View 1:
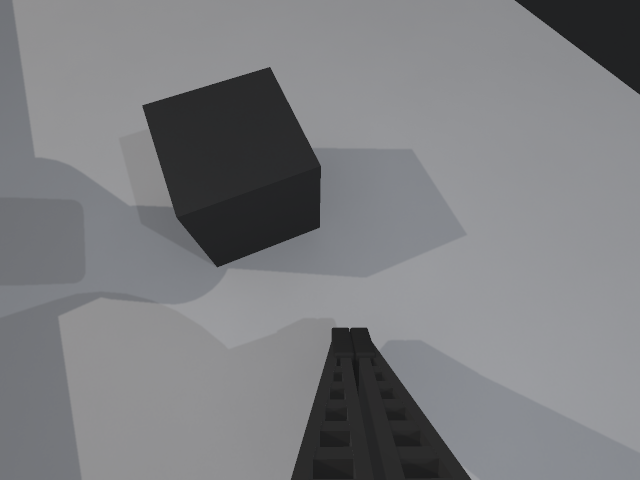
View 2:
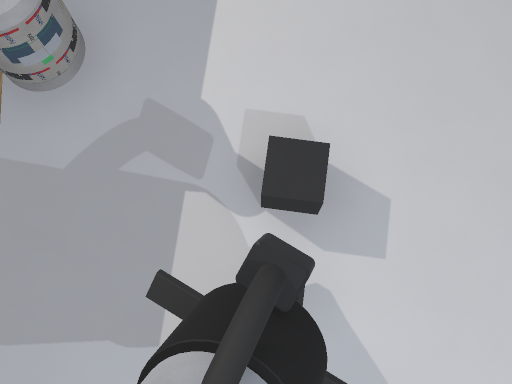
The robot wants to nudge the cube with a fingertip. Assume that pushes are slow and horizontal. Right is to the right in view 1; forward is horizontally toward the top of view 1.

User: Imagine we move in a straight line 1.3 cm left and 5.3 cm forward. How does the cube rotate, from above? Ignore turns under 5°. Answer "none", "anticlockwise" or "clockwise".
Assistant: anticlockwise
